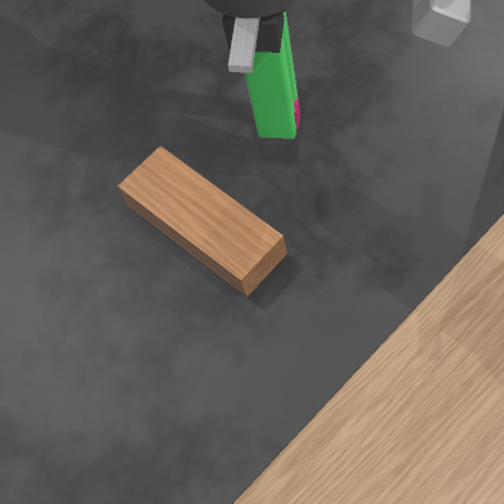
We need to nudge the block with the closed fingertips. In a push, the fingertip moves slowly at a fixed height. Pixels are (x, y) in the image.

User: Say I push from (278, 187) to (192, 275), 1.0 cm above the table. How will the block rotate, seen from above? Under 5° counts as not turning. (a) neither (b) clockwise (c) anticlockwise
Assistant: b
